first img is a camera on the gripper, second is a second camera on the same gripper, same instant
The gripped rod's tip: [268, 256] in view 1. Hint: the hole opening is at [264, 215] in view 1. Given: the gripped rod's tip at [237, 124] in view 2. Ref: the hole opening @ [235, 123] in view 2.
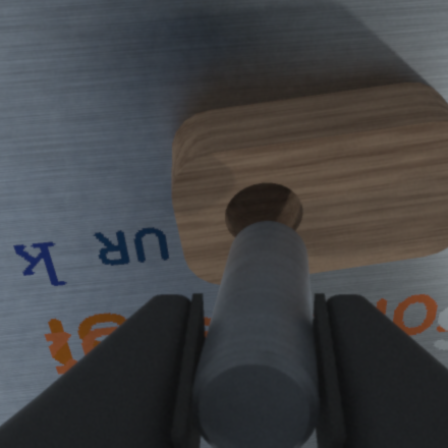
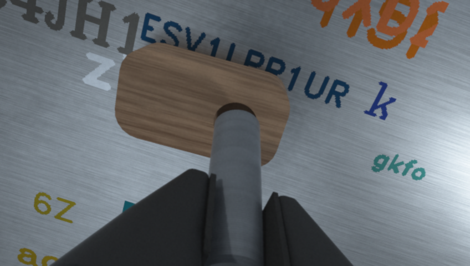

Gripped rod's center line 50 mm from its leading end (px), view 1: [256, 385]
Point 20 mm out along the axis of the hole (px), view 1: [275, 274]
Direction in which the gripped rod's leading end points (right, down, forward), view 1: [0.05, -0.27, 0.96]
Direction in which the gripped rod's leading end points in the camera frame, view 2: [0.04, -0.69, 0.72]
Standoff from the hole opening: 10.1 mm
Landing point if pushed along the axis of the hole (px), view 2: [238, 116]
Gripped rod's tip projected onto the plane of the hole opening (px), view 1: [263, 228]
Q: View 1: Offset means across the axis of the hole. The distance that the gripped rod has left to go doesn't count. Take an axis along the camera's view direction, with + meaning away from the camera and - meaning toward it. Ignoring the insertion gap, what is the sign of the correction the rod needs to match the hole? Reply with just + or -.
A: -
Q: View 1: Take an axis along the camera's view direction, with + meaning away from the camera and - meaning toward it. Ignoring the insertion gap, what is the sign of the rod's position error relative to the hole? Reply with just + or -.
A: +
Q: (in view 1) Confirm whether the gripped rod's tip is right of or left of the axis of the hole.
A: Left
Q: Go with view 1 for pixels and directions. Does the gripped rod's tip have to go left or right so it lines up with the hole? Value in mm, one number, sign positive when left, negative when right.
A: -0.8
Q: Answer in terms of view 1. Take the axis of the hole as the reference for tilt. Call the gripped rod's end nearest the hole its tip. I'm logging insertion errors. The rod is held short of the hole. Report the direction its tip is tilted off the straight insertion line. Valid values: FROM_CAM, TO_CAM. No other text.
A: FROM_CAM
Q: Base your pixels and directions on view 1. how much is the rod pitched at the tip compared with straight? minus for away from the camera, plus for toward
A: -21°
